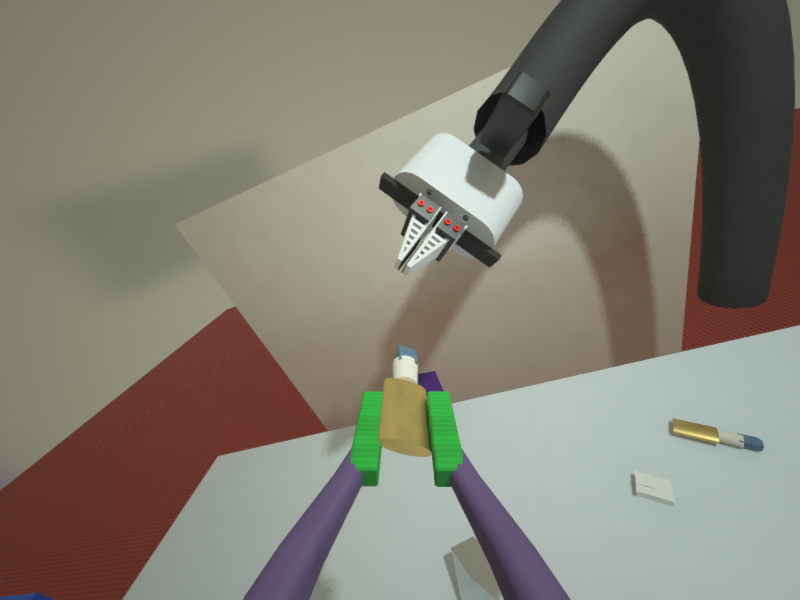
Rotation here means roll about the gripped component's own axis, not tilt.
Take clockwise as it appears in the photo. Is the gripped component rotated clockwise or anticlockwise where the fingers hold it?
Clockwise

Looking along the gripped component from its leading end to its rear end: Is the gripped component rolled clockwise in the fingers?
No

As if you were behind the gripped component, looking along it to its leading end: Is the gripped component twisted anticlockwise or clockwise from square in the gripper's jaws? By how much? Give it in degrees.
Clockwise, 18°

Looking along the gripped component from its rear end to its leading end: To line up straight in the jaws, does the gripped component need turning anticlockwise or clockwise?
Anticlockwise
